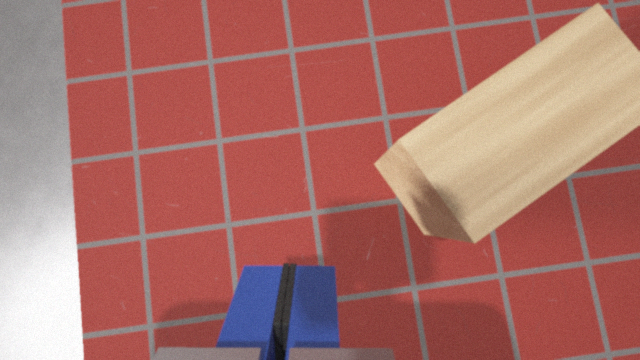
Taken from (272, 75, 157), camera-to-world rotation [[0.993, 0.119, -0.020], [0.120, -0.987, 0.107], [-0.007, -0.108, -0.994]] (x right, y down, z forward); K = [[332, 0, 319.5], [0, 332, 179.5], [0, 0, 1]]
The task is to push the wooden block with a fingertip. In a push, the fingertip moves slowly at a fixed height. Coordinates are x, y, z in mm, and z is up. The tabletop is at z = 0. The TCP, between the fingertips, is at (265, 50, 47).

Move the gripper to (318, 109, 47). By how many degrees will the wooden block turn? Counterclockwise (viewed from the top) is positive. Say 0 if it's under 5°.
-10

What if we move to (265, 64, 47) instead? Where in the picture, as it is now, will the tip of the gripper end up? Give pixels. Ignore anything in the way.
(296, 249)

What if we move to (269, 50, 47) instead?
(304, 292)
